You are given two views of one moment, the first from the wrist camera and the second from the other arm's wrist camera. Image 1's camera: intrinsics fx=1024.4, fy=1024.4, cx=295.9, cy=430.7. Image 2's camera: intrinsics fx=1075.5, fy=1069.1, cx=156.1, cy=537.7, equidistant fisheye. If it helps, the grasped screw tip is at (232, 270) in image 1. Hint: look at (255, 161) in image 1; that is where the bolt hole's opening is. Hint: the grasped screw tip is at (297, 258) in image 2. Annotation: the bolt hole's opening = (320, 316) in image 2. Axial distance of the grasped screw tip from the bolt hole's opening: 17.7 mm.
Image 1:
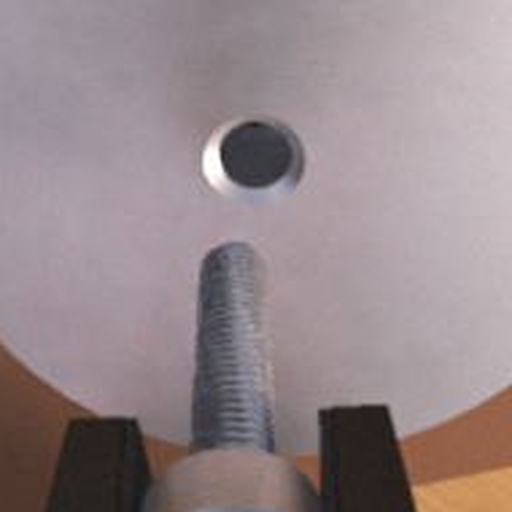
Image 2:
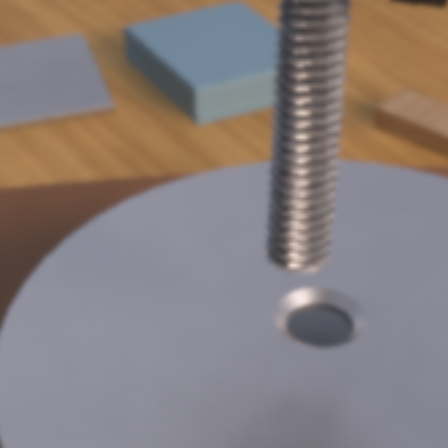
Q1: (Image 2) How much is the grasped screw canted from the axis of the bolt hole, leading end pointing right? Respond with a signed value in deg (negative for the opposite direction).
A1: -1
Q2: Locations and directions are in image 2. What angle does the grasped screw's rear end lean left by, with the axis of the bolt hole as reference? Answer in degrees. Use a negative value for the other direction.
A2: -1
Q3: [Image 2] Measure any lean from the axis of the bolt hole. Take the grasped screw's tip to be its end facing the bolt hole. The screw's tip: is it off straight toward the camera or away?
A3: Toward, by 7°.
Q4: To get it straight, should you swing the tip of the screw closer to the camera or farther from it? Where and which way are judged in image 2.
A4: farther
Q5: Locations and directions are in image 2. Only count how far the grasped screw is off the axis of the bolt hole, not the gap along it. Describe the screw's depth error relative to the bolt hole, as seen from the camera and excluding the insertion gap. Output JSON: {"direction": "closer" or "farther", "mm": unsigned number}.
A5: {"direction": "closer", "mm": 7.4}
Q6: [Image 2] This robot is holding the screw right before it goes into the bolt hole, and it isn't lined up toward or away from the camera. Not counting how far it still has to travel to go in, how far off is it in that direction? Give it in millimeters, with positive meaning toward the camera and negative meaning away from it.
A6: +7.4 mm
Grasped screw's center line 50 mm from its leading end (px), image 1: (232, 490)
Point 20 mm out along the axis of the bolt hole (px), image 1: (256, 232)
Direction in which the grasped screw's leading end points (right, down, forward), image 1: [-0.05, -0.60, 0.80]
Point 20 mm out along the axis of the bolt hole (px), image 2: (327, 220)
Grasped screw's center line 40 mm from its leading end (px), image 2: (314, 9)
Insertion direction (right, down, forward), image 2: [0.05, 0.61, 0.79]
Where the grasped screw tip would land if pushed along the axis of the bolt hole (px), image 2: (293, 344)
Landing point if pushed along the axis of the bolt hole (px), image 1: (233, 206)
